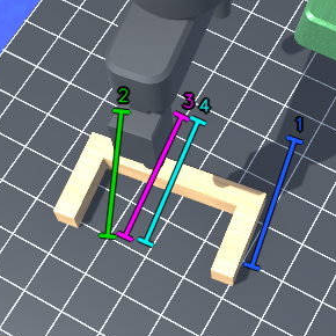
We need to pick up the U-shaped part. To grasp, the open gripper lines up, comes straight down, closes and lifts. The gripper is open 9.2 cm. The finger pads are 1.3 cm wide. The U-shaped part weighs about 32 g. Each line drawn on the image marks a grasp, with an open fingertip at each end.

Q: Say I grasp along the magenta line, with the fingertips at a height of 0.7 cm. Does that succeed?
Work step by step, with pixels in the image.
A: Open fingertips: (125, 236) and (181, 116)
Way in: clear.
The fingers overlap it by 1.0 cm from their tips.
Width at the pads: 1.3 cm
Once gripped, the pads press on it head-on.
Weight: about 32 g
Center of mass: (166, 193), 1.8 cm horizontally from the middle of where it's gripped
The pads can hold that.
Answer: Yes.
